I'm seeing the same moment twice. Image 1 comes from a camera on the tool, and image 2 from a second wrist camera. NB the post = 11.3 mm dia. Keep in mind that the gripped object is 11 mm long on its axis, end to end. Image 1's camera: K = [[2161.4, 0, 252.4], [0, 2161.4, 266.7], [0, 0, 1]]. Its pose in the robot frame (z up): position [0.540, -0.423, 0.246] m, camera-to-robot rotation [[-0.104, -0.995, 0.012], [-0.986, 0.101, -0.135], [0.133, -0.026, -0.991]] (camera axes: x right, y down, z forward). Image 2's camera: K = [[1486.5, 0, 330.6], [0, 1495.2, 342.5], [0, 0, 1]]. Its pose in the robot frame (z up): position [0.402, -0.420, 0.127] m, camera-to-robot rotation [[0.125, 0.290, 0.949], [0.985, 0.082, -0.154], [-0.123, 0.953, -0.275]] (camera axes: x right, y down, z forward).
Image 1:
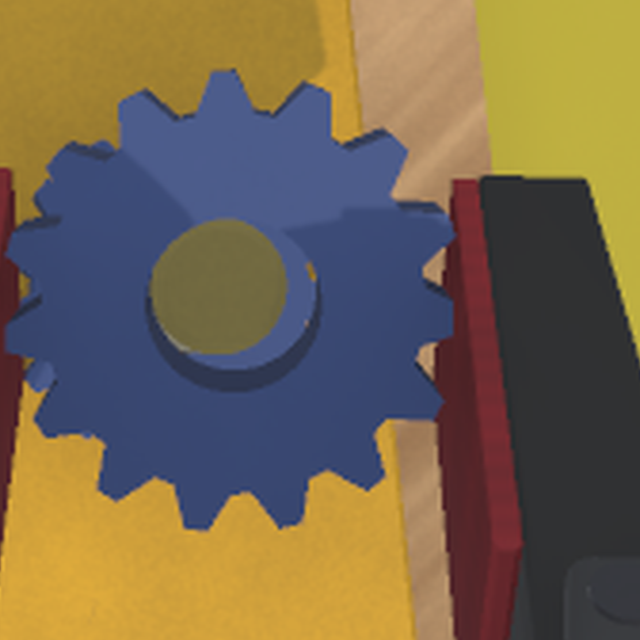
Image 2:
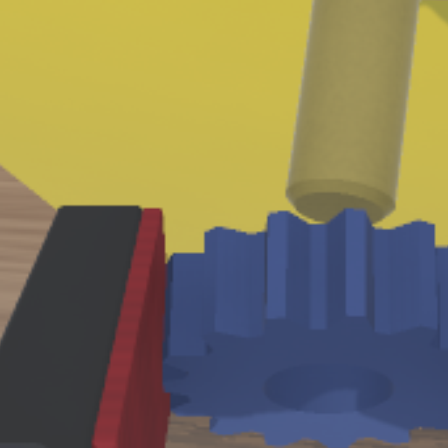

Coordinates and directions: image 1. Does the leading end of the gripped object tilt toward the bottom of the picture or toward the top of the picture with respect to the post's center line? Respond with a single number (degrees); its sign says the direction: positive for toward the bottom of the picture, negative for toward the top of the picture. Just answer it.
-8
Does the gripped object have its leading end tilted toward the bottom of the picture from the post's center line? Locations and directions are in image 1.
no
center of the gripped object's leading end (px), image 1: (233, 288)
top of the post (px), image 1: (220, 285)
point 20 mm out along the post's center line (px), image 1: (253, 281)
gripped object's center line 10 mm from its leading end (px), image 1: (233, 304)
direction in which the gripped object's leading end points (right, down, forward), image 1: [-0.01, -0.11, 0.99]
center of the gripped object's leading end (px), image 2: (328, 291)
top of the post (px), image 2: (339, 210)
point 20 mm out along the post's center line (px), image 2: (314, 401)
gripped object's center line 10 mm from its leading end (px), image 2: (328, 384)
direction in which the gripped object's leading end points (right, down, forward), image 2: [0.00, -0.91, 0.41]
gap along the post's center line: 9 mm
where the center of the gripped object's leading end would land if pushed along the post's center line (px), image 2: (339, 208)
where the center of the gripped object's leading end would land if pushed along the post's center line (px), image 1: (220, 289)
